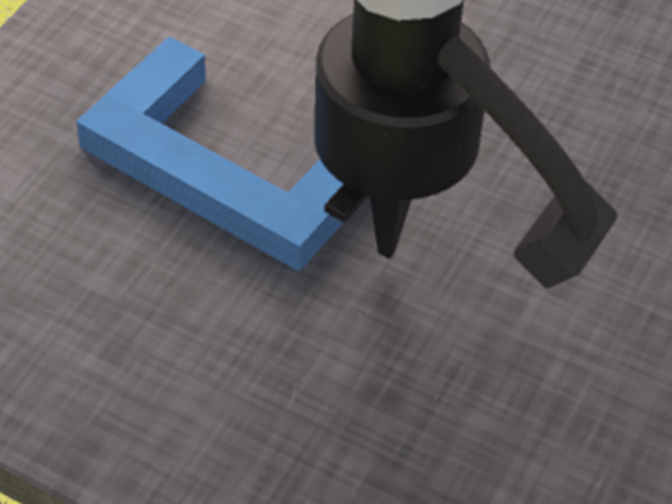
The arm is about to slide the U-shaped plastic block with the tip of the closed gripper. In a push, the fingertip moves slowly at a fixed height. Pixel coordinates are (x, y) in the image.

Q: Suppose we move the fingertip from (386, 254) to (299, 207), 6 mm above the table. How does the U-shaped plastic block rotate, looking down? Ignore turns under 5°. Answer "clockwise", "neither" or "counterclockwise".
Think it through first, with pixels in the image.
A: In the image, it goes mostly left.
The center of mass is at (219, 159). Projected to the push's height, it's at (219, 164).
The push's line passes through the center of mass.
Pushing left, through the center of mass, slides it with almost no turn.
Answer: neither
